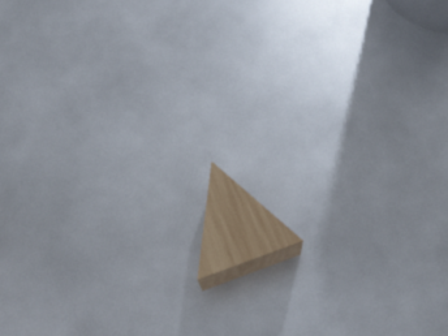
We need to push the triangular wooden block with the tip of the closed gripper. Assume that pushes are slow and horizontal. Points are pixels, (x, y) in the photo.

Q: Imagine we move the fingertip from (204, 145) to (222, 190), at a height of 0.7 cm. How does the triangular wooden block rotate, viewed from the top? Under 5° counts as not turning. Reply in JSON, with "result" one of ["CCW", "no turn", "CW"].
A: {"result": "no turn"}
